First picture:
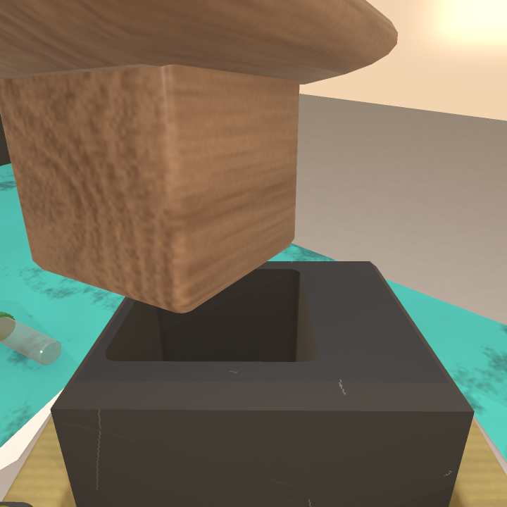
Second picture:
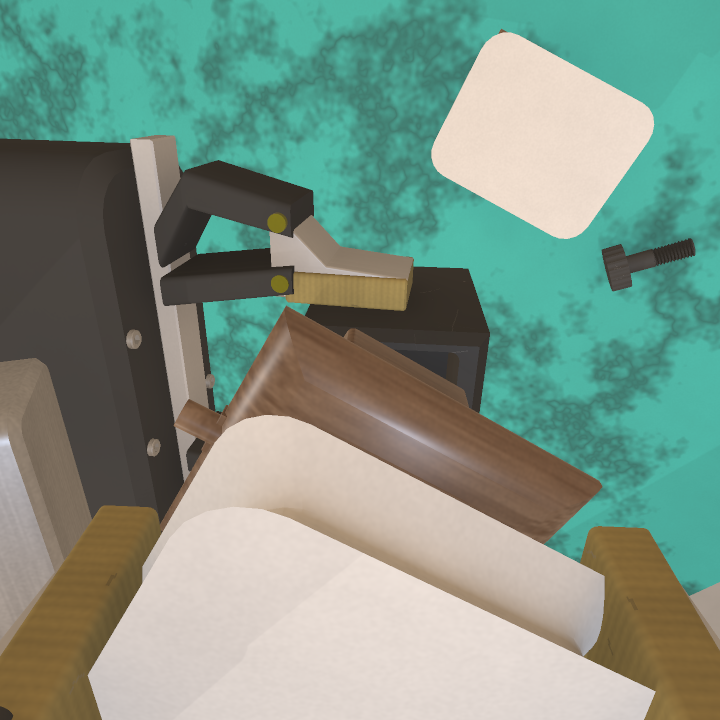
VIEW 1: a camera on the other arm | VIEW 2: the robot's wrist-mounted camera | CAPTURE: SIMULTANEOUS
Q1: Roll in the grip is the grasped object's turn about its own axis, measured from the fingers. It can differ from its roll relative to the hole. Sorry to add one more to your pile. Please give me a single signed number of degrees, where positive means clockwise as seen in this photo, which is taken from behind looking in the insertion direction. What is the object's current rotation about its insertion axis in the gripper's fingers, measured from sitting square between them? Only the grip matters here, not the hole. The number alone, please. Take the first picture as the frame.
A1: 30

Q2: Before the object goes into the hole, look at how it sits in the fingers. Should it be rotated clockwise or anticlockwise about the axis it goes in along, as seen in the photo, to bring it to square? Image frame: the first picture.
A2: It should be rotated anticlockwise.

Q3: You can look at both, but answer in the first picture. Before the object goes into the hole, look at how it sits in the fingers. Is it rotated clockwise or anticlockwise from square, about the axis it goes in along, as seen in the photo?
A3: It's rotated clockwise from square.

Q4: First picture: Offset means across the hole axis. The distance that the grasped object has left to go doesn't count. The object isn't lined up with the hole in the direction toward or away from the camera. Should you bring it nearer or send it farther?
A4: Farther

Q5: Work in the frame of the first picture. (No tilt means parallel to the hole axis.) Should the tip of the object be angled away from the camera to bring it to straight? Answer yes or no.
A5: yes

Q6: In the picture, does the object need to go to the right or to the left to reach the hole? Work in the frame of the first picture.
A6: It needs to go to the right.

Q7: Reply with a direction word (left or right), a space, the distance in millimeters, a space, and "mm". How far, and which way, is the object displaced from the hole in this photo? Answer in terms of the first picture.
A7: left 6.9 mm

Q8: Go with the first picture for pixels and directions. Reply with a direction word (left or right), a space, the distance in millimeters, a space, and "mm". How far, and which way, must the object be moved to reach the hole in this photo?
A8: right 6.9 mm

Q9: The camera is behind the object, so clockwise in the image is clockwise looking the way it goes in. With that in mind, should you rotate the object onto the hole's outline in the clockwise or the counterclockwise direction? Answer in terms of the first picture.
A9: Rotate it in the counterclockwise direction.
